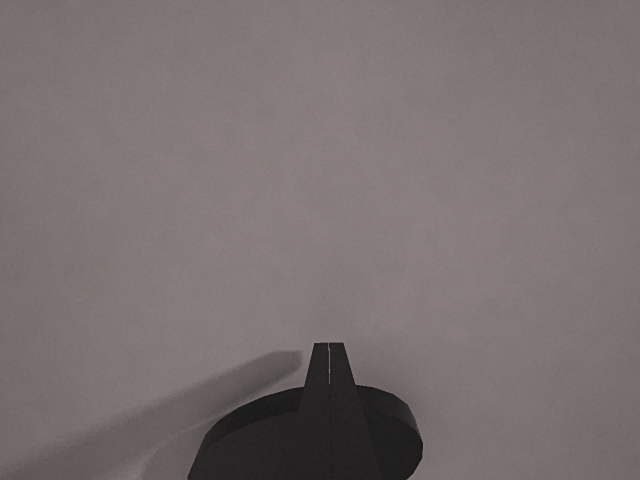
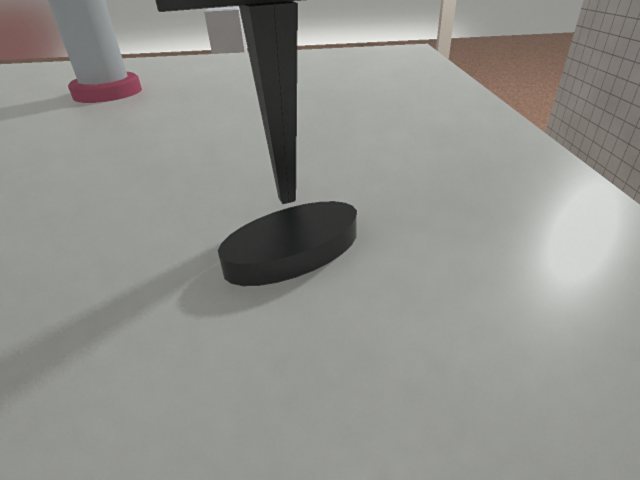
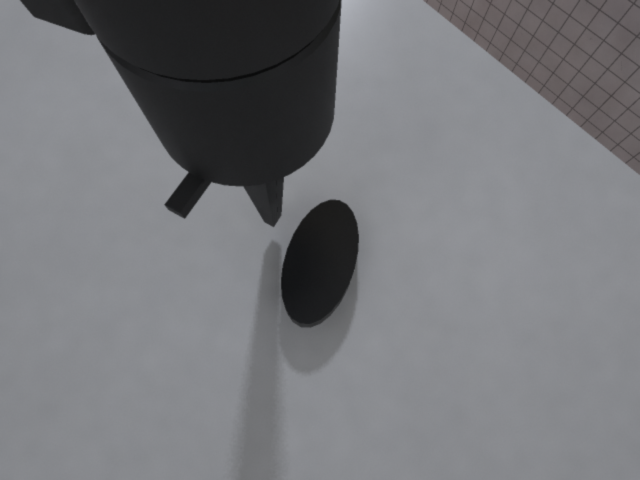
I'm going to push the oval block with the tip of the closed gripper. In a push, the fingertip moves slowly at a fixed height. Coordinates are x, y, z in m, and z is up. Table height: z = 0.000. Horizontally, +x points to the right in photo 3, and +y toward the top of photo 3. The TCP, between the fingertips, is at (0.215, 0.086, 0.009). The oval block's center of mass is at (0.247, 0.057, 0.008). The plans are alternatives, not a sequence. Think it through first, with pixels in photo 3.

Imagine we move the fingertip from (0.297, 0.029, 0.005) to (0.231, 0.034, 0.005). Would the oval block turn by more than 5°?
Center of mass: (320, 261)
Path: (397, 304) to (296, 296)
Looking along the push, its line passes 0.024 m left of the center of mass.
Pushing on the left turns it clockwise.
Answer: Yes.

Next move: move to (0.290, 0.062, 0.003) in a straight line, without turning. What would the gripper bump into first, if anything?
Path of the gripper's tip: (273, 219) to (382, 256)
Height above the table: 0.009 m to 0.003 m
After 0.015 m, a finger hits the oval block at (298, 225).
Answer: The oval block

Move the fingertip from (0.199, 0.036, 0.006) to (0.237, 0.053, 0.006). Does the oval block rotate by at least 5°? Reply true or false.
Center of mass: (320, 261)
Path: (246, 292) to (305, 267)
Looking along the push, its line passes 0.001 m left of the center of mass.
That leaves almost no lever to turn it.
Answer: false
